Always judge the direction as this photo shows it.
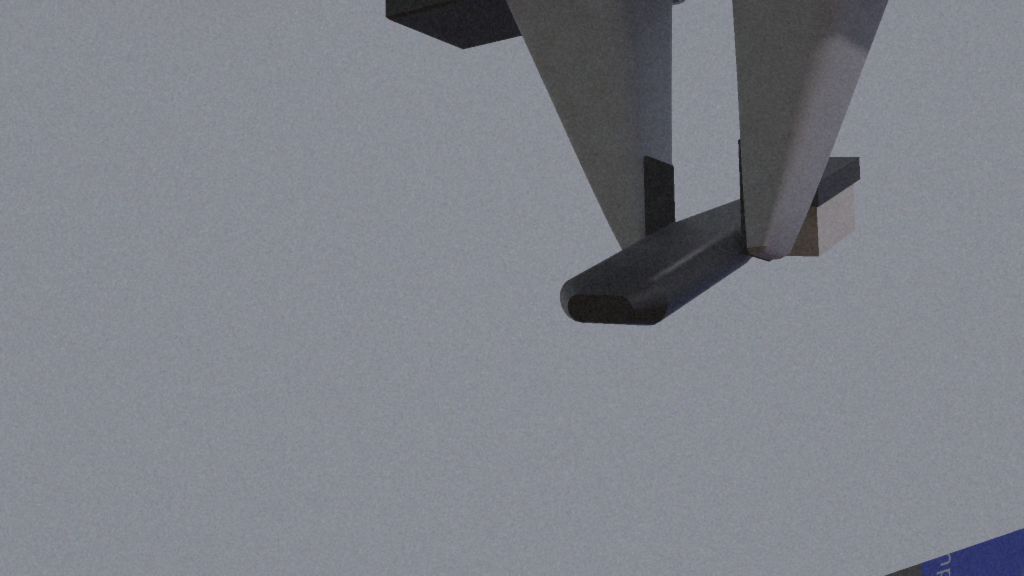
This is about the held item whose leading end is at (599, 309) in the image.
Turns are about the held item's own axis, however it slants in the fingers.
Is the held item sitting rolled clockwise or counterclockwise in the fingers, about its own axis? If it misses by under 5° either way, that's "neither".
clockwise
